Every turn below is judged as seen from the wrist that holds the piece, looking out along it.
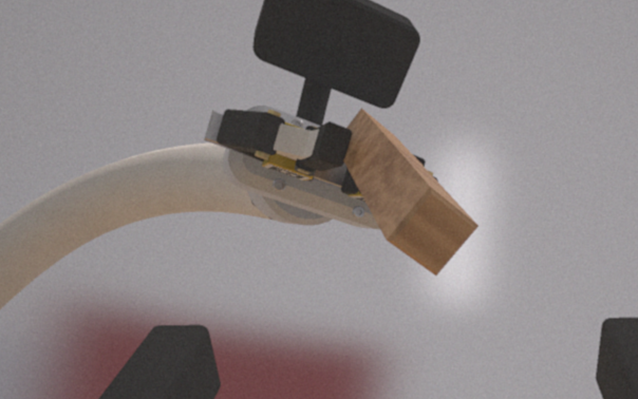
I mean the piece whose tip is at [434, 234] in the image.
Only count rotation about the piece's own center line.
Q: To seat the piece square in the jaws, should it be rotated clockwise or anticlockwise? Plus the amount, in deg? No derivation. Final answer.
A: 17.0° clockwise

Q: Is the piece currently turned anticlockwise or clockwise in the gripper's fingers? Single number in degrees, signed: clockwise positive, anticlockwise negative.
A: -17.0
